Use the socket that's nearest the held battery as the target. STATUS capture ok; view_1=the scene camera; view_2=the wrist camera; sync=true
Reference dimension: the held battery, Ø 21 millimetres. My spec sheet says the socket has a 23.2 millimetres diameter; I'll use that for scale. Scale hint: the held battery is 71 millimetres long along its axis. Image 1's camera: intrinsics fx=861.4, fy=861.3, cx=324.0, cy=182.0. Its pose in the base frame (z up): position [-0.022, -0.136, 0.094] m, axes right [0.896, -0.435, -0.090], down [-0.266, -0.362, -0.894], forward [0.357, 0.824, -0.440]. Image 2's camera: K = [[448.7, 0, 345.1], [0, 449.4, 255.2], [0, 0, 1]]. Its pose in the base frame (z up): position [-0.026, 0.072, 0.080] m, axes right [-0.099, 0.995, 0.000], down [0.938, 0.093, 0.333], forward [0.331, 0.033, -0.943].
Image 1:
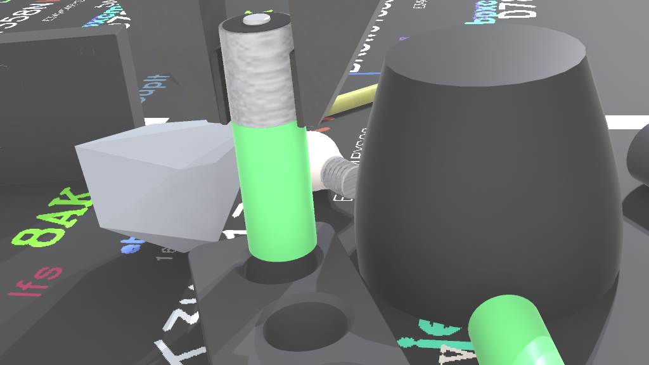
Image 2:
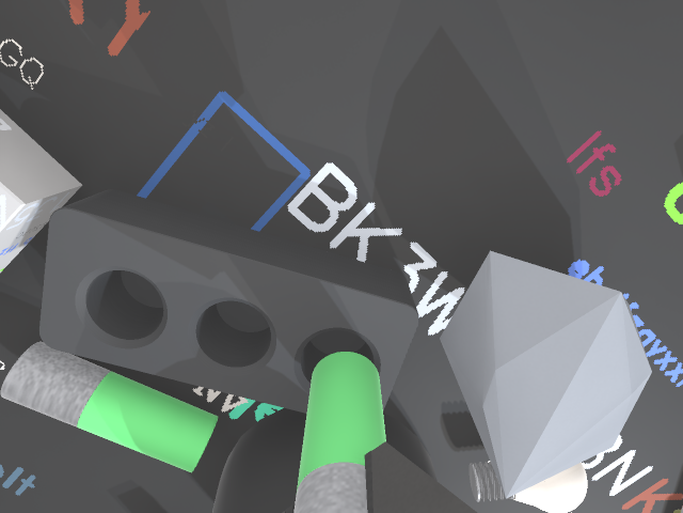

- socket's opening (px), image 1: (279, 259)
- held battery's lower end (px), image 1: (283, 244)
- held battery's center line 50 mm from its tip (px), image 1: (265, 91)
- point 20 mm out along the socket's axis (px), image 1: (271, 201)
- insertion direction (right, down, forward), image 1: [0.09, 0.89, 0.44]
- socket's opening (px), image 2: (337, 366)
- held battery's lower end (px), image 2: (345, 380)
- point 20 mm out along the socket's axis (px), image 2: (335, 408)
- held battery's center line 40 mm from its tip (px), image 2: (344, 487)
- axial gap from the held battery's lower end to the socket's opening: 3 mm
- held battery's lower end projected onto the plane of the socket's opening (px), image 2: (345, 374)
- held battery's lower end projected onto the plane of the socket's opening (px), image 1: (284, 252)

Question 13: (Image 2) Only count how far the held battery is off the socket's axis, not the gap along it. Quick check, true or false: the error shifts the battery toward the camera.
False

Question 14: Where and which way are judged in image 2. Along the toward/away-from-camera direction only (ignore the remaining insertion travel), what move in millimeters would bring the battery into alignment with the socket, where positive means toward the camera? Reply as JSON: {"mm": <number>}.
{"mm": 3}

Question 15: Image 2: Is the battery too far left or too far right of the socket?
right

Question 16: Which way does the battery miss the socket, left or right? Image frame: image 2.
right
